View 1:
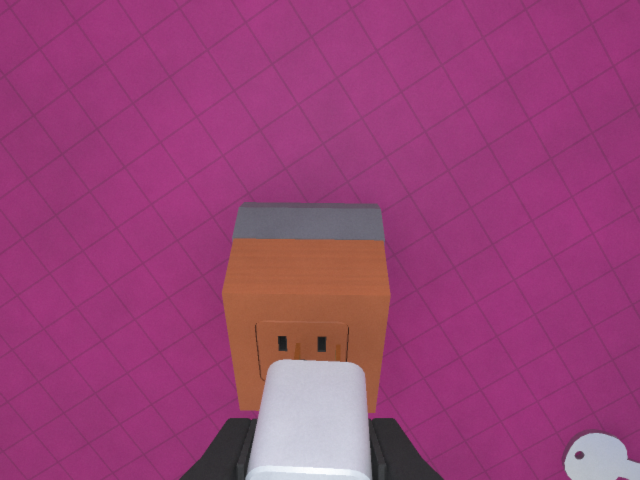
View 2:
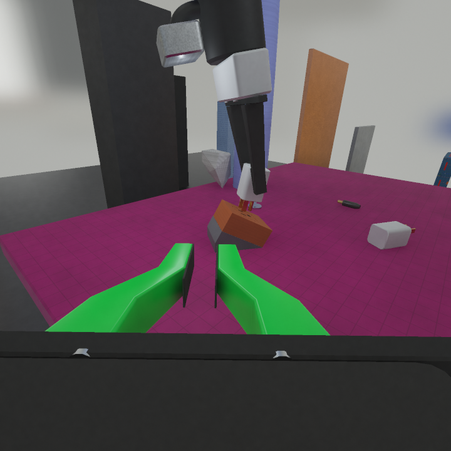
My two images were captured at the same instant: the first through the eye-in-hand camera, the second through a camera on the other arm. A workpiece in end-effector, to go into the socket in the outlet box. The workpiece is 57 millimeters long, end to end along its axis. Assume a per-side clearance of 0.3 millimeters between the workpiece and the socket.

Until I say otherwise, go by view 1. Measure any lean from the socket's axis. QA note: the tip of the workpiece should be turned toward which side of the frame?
Left
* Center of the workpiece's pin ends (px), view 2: (245, 210)
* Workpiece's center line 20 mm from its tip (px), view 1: (315, 406)

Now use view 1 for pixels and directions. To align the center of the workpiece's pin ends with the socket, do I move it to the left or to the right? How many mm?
5.2 mm left
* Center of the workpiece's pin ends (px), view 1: (317, 364)
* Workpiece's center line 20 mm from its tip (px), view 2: (249, 195)
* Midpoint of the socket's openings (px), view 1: (302, 354)
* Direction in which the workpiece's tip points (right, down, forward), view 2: [-0.22, 0.90, 0.38]
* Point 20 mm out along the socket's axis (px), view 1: (299, 407)
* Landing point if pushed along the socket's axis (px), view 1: (318, 354)

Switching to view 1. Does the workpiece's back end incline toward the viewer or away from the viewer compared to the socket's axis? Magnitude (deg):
17° toward

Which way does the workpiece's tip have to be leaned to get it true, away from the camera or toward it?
Toward
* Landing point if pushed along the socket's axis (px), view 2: (244, 212)
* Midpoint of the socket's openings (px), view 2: (245, 214)
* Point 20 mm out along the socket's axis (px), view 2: (252, 200)
